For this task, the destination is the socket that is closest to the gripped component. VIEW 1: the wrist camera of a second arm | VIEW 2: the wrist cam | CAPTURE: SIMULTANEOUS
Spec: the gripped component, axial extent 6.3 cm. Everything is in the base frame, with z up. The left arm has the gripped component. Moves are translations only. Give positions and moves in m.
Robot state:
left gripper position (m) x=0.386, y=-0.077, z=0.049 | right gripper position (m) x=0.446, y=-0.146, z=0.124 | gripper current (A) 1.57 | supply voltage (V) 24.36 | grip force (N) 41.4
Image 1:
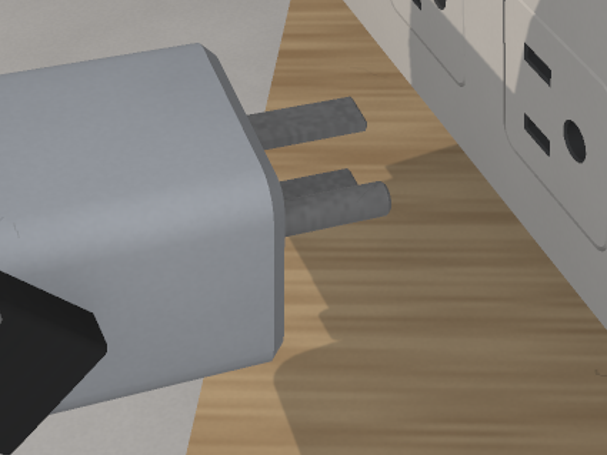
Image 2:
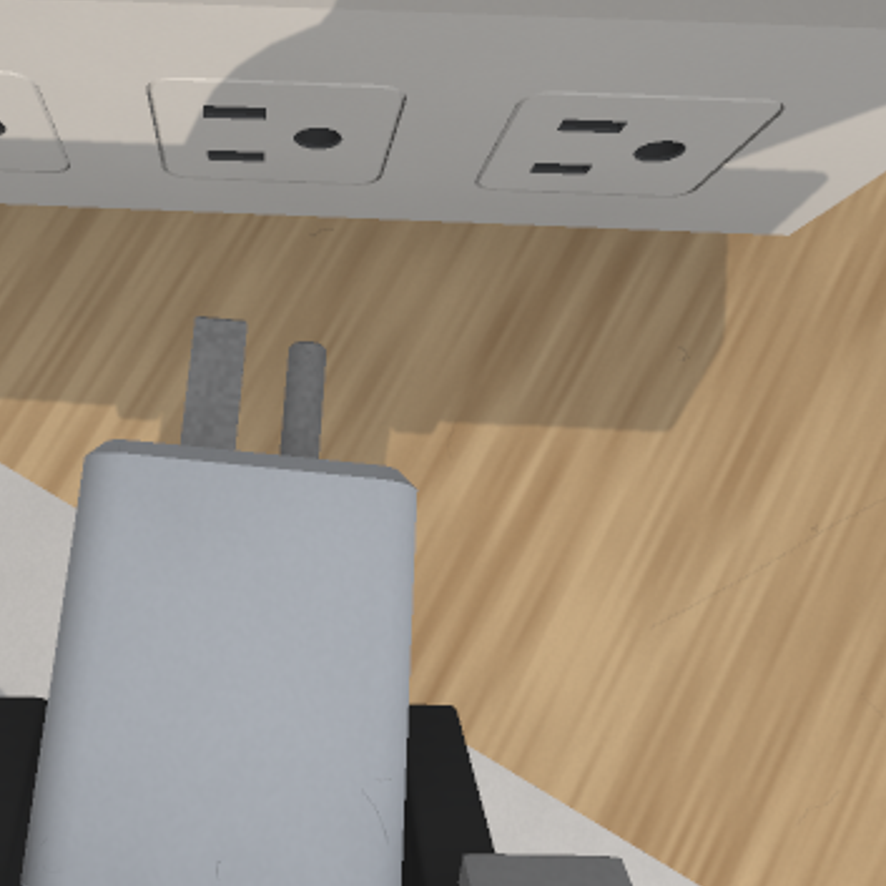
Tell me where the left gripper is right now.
x=0.386, y=-0.077, z=0.049
